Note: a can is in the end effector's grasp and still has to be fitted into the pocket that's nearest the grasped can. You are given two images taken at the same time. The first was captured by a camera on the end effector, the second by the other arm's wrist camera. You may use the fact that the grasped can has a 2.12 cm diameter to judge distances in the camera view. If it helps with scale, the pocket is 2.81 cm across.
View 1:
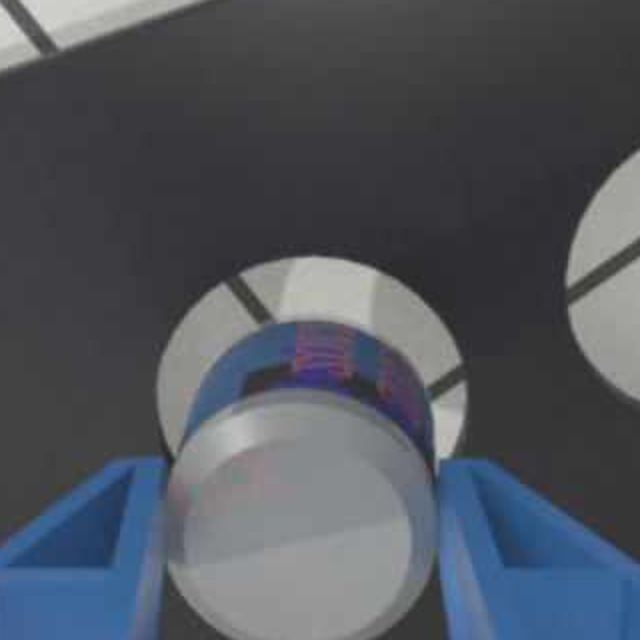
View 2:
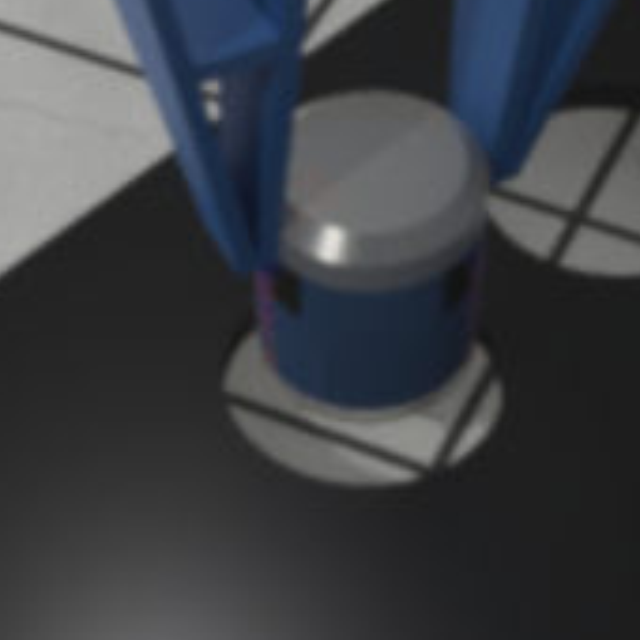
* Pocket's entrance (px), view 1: (311, 409)
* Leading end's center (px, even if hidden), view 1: (313, 421)
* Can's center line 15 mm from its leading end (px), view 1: (304, 488)
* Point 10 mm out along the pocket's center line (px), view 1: (310, 450)
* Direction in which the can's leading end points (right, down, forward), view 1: [0.07, -0.40, 0.91]
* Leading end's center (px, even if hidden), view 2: (366, 350)
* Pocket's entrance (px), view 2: (363, 373)
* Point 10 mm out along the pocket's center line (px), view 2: (368, 303)
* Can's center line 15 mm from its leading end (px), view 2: (368, 245)
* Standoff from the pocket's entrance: 3.2 mm
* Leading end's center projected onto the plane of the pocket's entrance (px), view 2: (364, 372)
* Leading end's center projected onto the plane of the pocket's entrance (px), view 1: (313, 409)
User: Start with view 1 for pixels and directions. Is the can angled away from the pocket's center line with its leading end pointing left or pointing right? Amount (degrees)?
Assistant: 3° right
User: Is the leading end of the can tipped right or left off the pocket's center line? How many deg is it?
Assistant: 3° right
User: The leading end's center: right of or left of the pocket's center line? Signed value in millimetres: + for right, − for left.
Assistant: 0.2
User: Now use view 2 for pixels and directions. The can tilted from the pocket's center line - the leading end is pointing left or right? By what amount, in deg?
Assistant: 2° right
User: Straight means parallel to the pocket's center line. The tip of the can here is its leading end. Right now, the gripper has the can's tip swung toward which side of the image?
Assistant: Right
